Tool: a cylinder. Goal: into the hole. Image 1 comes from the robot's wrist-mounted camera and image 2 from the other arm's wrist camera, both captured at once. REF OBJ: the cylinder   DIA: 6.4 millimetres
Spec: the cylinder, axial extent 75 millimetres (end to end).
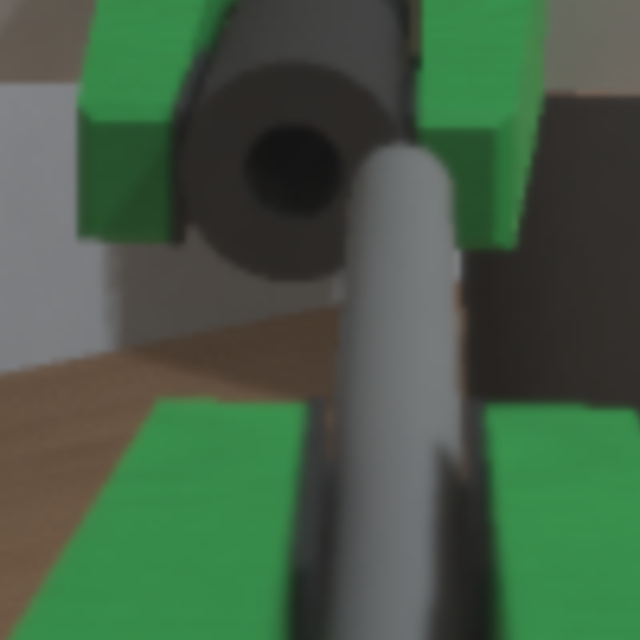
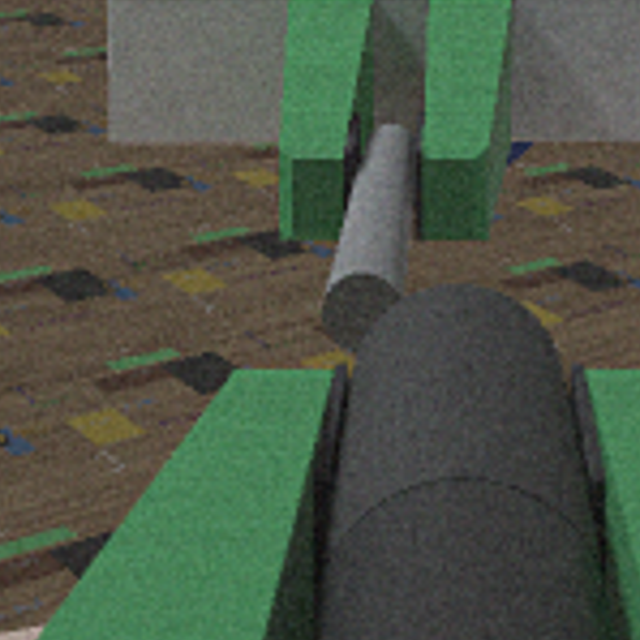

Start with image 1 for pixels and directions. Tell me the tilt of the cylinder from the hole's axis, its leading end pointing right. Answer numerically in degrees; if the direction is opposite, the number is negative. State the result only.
0
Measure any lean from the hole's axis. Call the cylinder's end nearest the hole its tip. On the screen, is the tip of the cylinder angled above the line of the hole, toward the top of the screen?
Yes
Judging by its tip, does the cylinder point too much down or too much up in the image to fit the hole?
up
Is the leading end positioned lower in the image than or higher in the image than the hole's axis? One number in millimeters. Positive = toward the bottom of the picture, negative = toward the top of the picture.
-1.6
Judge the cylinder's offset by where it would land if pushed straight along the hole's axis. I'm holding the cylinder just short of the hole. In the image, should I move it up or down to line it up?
down
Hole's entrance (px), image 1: (293, 172)
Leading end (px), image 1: (401, 193)
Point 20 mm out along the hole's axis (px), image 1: (279, 250)
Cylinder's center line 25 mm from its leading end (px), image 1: (398, 322)
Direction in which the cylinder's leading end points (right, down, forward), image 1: [-0.01, -0.15, 0.99]
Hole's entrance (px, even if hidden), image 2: (457, 387)
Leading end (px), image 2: (362, 312)
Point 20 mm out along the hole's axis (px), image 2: (456, 307)
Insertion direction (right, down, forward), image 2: [0.01, 0.13, -0.99]
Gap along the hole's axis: 12.5 mm
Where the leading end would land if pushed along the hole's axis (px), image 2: (355, 363)
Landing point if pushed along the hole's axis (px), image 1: (402, 148)
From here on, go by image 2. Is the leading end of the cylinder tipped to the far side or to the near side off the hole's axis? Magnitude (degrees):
2 deg to the near side
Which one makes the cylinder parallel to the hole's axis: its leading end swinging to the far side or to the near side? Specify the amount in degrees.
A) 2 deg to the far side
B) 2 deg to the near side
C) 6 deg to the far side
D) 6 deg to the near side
A
